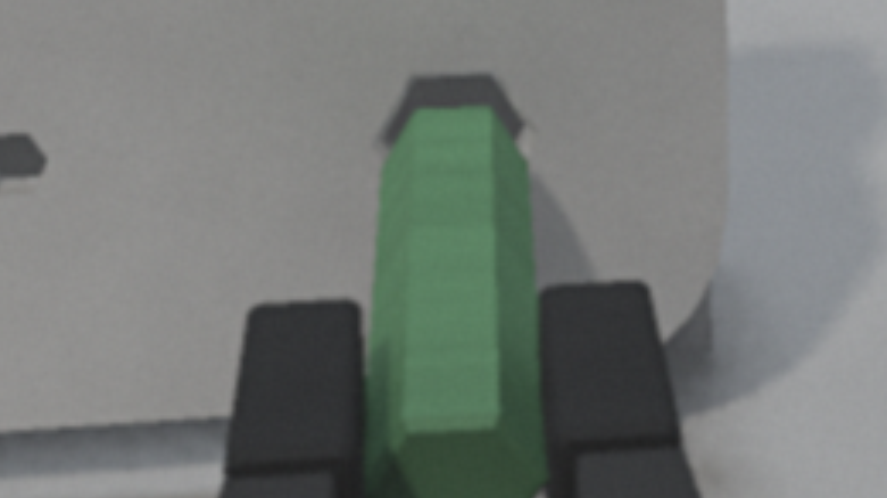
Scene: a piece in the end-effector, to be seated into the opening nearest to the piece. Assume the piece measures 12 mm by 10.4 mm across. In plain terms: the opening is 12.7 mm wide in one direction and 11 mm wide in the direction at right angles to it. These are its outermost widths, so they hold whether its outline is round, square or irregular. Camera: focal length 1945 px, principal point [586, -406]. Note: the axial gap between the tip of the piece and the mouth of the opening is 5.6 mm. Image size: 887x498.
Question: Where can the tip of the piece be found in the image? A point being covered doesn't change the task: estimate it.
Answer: [454, 161]

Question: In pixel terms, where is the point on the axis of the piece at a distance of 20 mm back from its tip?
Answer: [454, 315]

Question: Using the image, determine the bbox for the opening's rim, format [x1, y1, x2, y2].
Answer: [385, 77, 526, 200]

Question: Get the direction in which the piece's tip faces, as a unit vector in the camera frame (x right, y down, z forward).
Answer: [-0.06, -0.27, 0.96]

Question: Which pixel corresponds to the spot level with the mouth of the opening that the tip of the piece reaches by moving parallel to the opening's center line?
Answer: [453, 129]

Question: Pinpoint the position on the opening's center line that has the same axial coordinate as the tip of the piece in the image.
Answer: [457, 170]

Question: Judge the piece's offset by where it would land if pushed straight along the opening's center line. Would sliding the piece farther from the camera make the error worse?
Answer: No

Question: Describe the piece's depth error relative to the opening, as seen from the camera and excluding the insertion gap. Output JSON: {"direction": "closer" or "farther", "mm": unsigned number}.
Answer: {"direction": "closer", "mm": 0.9}

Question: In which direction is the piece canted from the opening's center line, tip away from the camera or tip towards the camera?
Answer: Towards

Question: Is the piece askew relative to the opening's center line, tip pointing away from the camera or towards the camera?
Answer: Towards

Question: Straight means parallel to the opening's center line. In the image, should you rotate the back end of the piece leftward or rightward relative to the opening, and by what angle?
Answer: Rightward, 2°
